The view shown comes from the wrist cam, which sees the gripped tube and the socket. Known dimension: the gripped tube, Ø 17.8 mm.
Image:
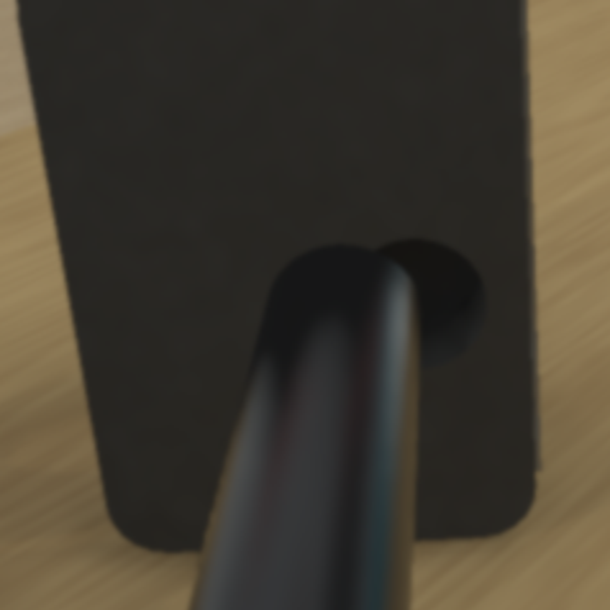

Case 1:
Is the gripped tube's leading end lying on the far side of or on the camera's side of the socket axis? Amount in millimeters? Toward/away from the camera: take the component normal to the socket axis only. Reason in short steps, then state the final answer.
Tip at [343, 315], socket at [415, 305]
Gap along the axis ≈ 30.0 mm
Pushed straight in, it lands at [357, 217]
Its miss has a component of 82.6 px towards the camera
Scale that way ≈ 6.78 px/mm
Offset = 82.6 / 6.78 = 12.2 mm
Answer: 12.2 mm to the camera's side
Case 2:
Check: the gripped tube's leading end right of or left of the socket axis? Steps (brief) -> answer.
Tip at [343, 315], socket at [415, 305]
Gap along the axis ≈ 30.0 mm
Pushed straight in, it lands at [357, 217]
Its miss has a component of 65.2 px left
Scale that way ≈ 7.42 px/mm
Offset = 65.2 / 7.42 = 8.8 mm
Answer: Left
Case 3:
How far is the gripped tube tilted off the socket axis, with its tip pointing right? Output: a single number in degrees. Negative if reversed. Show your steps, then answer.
Tip at [343, 315]
50 mm back along its center line: [306, 575]
If it were straight, that would be at [306, 575]
The difference has a component of 0.0 px left
At about 12.0 px/mm, that's 0.0 / 12.0 = 0.0 mm
Its back end leans asin(0.0 / 50) = 0° that way
Answer: 0
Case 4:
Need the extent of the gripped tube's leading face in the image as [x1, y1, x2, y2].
[265, 244, 420, 383]
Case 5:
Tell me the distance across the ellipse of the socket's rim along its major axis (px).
145
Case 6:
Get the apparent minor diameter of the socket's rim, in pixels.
130
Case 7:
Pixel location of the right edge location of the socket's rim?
[487, 311]
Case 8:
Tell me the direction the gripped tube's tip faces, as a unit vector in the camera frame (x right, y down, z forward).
[-0.02, -0.43, 0.90]
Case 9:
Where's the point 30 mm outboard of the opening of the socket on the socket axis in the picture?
[410, 414]
